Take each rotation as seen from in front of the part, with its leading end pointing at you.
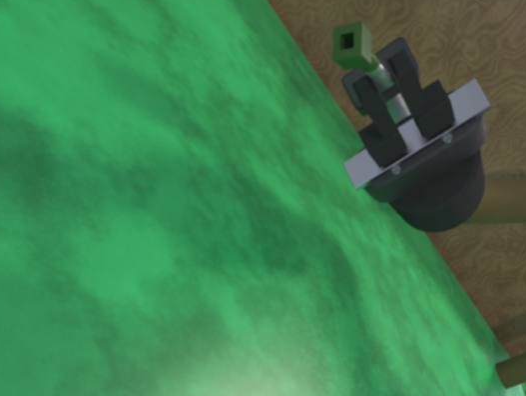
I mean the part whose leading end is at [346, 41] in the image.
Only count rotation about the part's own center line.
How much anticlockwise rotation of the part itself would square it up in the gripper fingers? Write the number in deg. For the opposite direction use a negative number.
29
